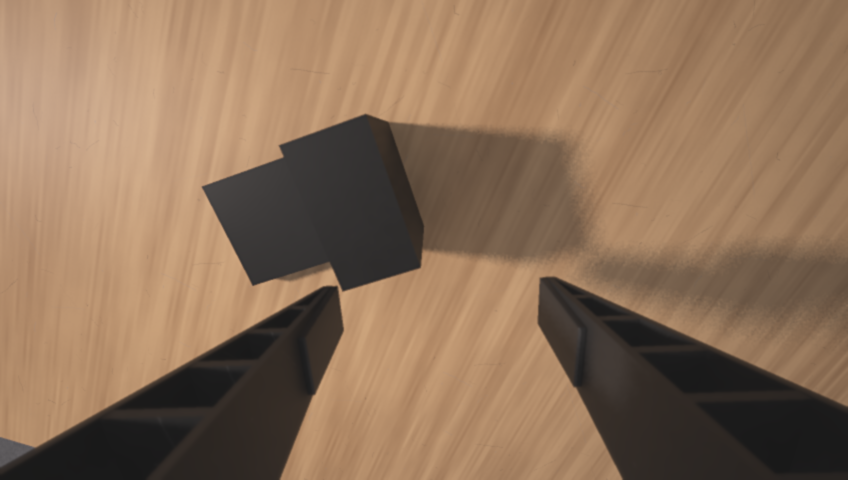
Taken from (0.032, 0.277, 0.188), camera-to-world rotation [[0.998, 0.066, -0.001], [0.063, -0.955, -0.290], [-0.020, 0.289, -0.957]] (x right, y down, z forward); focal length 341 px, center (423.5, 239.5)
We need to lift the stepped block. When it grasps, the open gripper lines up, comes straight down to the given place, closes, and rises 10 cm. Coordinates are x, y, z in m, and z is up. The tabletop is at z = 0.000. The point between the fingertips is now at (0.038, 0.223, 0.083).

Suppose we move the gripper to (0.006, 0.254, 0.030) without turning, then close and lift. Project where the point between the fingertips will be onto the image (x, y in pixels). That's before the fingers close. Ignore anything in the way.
(372, 186)

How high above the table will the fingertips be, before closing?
0.030 m

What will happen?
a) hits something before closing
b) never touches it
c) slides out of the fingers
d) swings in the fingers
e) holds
e

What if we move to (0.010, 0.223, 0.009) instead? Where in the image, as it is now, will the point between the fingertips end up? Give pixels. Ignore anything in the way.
(385, 237)

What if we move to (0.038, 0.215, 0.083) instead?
(437, 326)

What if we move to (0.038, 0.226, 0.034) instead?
(437, 250)

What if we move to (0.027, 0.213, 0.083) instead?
(406, 327)

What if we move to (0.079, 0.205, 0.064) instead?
(535, 330)

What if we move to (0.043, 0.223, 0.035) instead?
(447, 258)
